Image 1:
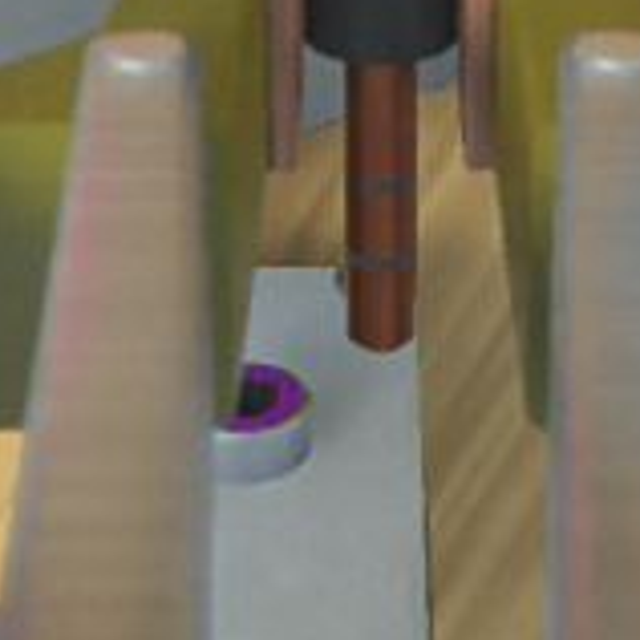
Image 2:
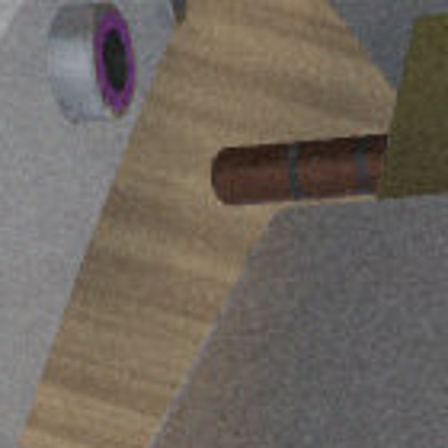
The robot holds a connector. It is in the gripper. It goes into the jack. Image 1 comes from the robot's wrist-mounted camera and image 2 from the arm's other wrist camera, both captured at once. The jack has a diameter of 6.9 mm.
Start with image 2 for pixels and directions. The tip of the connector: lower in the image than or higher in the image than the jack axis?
Lower
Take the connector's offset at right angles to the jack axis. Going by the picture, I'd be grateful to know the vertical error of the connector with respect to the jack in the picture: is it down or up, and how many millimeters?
Down, 13.4 mm
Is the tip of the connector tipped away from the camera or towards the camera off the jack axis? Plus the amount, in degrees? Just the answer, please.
0.0°
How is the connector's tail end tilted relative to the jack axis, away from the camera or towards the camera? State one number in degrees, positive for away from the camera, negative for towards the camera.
0.0
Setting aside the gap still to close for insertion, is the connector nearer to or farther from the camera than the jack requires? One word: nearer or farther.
farther
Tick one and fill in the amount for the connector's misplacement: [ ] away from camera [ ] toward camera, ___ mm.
Away from camera, 3.5 mm
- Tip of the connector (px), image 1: [380, 340]
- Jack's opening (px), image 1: [244, 397]
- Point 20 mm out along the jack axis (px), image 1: [239, 208]
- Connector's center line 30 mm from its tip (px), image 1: [380, 34]
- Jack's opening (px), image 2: [115, 60]
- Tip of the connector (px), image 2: [217, 177]
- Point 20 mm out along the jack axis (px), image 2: [289, 43]
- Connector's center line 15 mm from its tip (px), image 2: [349, 166]
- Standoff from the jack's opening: 9.4 mm
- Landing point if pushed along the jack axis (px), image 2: [138, 183]
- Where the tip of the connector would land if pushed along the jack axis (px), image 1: [380, 429]
